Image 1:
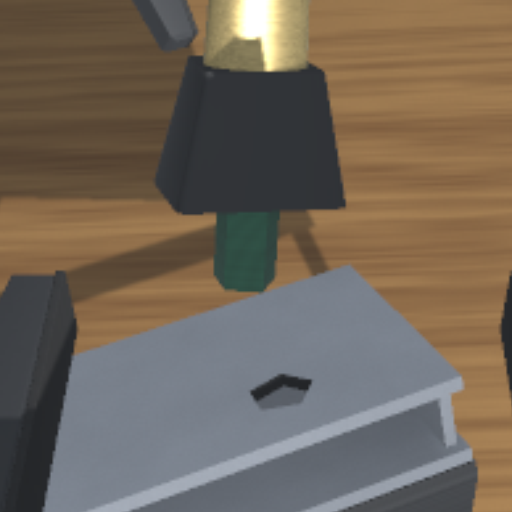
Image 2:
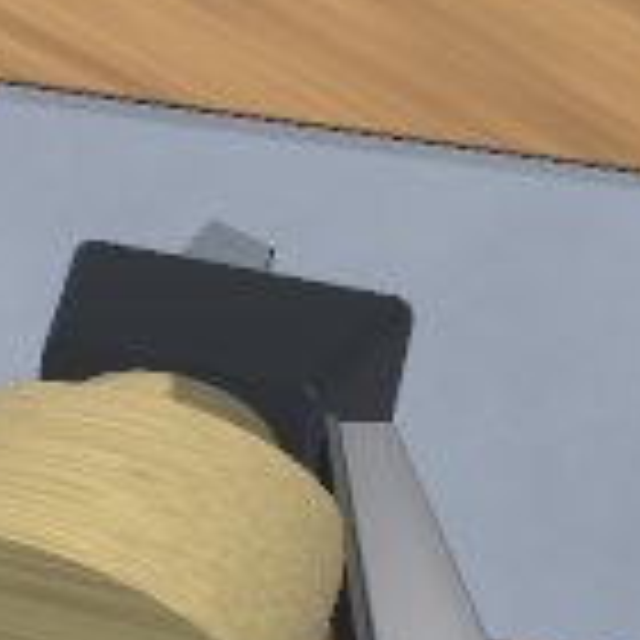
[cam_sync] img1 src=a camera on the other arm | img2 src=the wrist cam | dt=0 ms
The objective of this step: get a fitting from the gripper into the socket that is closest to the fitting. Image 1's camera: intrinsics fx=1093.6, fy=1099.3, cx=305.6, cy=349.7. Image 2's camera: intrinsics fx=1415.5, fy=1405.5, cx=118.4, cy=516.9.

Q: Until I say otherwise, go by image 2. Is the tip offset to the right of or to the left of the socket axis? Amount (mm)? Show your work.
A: Tip at (258, 336), socket at (222, 275)
Gap along the axis ≈ 29.8 mm
Pushed straight in, it lands at (238, 281)
Its miss has a component of 16.5 px to the right
Scale that way ≈ 7.13 px/mm
Offset = 16.5 / 7.13 = 2.3 mm
=> 2.3 mm right
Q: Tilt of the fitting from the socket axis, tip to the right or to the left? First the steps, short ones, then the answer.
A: Tip at (258, 336)
50 mm back along its center line: (156, 455)
If it were straight, that would be at (309, 481)
The difference has a component of 151.8 px to the left
At about 11.29 px/mm, that's 151.8 / 11.29 = 13.4 mm
Its tail end leans asin(13.4 / 50) = 16° that way, so its tip points to the right
=> right
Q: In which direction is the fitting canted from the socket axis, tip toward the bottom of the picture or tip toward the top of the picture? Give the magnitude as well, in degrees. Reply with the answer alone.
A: 2 degrees down
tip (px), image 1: (244, 282)
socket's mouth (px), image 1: (281, 391)
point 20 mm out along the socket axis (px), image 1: (263, 317)
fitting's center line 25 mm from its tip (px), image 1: (250, 171)
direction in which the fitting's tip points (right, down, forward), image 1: [-0.08, 0.90, 0.42]
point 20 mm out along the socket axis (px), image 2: (233, 309)
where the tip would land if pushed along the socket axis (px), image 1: (270, 393)
